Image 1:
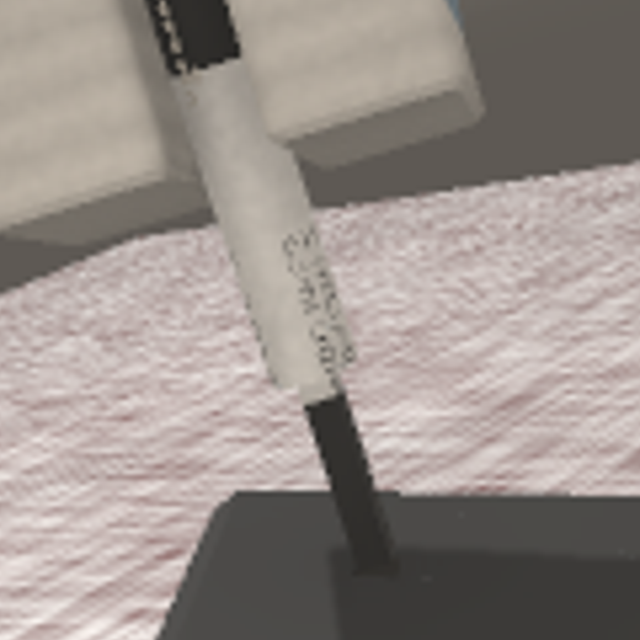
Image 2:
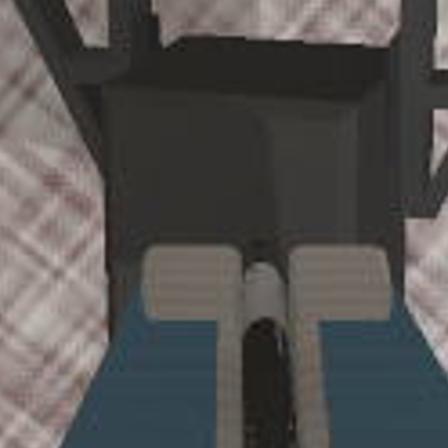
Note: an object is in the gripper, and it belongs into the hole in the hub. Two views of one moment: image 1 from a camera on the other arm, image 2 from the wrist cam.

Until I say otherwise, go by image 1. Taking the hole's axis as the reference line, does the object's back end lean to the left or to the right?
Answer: left
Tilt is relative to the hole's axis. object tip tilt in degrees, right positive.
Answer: 18
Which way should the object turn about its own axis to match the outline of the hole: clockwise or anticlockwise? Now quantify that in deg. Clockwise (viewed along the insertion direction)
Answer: Unclear from this view: somewhere between 26° clockwise and 4° anticlockwise. I'd look again from closer, or from another side.
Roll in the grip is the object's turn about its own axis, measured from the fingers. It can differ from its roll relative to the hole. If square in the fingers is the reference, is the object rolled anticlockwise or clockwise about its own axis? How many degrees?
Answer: Can't tell exactly from this view: somewhere between 22° clockwise and 8° anticlockwise. A closer look or another angle would help.
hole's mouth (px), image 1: (377, 566)
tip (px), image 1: (377, 558)
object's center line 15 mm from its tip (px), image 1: (291, 297)
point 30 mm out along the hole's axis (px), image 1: (380, 3)
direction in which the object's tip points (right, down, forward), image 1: [0.30, 0.93, 0.21]
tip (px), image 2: (259, 259)
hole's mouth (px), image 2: (260, 257)
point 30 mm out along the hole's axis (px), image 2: (175, 353)
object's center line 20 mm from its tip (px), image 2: (263, 320)
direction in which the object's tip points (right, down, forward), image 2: [0.00, -0.29, 0.96]
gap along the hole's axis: 0.4 mm
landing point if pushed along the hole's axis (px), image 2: (260, 258)
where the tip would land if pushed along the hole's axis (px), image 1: (376, 566)
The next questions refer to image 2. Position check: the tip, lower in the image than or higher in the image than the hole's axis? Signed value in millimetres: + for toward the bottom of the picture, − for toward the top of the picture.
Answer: 0.1
